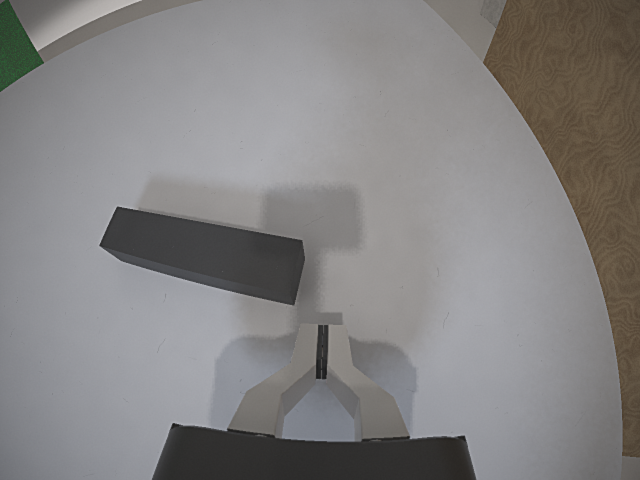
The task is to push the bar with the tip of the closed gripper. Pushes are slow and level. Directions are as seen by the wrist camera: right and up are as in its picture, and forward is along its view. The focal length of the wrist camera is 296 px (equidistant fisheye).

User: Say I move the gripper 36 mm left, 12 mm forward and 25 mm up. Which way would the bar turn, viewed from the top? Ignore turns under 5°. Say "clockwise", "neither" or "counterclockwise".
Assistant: counterclockwise
